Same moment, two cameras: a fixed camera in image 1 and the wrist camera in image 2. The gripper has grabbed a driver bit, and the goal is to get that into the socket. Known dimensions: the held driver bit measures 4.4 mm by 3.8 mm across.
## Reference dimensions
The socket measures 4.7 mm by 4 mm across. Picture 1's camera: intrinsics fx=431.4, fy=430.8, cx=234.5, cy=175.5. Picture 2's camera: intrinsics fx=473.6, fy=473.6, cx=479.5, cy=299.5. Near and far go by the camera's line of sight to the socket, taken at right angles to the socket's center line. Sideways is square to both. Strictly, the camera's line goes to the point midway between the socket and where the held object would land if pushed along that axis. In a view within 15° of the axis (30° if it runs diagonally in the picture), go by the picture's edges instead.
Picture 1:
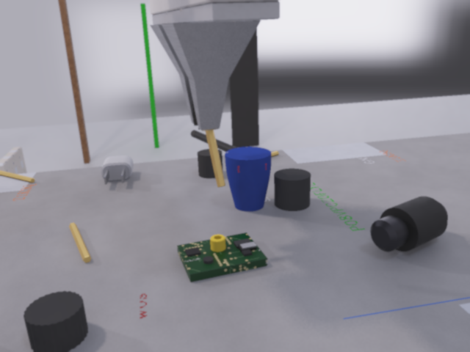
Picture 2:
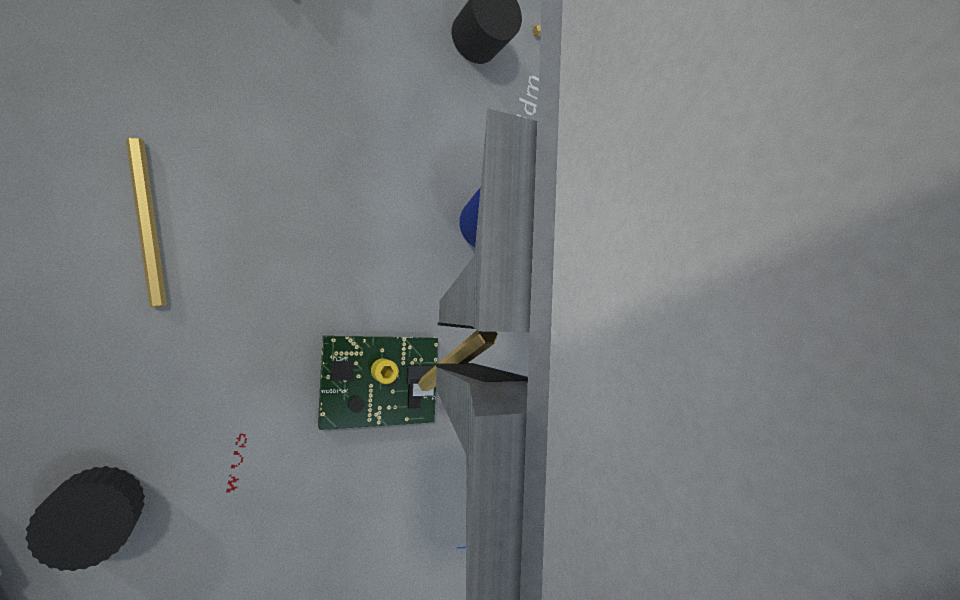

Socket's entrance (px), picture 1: [217, 237]
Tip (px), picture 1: [221, 186]
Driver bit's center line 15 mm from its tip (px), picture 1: [215, 157]
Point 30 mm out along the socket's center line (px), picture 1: [214, 184]
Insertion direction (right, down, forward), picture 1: [0.03, 0.94, 0.33]
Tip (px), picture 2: [425, 384]
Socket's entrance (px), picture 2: [387, 372]
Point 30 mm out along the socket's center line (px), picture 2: [415, 385]
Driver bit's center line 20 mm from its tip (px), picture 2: [446, 367]
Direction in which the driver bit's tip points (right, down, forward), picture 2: [-0.36, 0.36, 0.86]
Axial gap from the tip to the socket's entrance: 28 mm
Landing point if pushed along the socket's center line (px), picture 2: [397, 372]
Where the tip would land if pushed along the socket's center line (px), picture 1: [224, 236]
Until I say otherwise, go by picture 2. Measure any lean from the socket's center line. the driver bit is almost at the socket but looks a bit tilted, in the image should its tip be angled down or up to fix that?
its tip should be angled up.
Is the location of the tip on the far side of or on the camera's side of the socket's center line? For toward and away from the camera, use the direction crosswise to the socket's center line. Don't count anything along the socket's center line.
Far side
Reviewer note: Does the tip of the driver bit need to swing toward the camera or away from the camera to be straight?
The tip needs to swing 13° toward the camera.
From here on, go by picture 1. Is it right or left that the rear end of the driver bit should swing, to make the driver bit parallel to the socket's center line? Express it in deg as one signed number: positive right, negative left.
+9
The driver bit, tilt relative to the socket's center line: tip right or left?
Right
